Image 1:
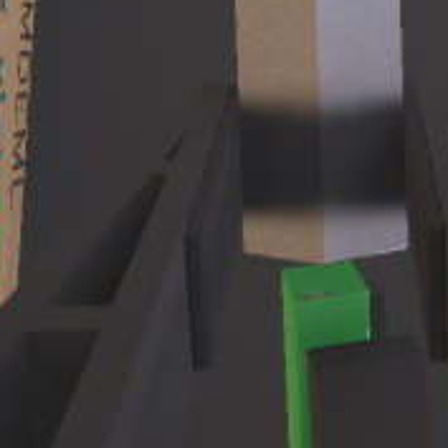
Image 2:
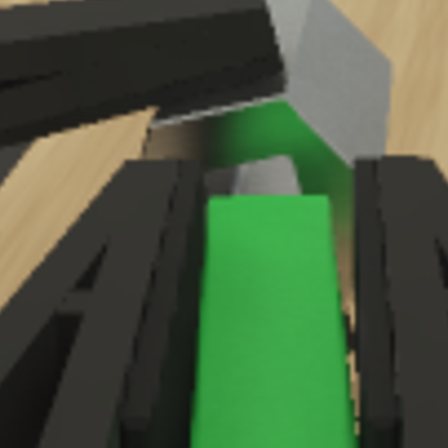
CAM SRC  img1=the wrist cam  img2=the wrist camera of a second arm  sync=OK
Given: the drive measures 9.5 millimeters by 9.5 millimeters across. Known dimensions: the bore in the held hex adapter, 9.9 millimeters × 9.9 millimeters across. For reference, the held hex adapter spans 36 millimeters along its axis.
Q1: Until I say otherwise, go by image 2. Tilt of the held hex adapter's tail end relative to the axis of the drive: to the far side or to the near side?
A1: Near side

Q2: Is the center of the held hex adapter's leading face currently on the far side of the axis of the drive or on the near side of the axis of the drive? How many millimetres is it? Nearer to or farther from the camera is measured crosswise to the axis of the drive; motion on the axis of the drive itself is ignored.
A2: 0 mm

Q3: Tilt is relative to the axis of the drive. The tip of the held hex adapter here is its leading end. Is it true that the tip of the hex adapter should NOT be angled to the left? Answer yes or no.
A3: yes

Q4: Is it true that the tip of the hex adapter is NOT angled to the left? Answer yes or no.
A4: no

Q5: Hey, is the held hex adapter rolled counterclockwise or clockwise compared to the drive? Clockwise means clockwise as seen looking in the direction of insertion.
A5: Clockwise
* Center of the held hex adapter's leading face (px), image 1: (326, 237)
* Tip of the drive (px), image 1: (323, 279)
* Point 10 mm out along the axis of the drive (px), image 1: (320, 204)
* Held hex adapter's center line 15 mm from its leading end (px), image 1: (322, 118)
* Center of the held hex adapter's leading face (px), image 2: (246, 222)
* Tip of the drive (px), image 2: (269, 253)
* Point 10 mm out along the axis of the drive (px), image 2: (268, 209)
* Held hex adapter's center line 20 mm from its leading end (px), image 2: (268, 141)
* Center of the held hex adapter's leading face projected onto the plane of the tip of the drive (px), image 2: (246, 250)
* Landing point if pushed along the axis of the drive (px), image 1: (328, 285)
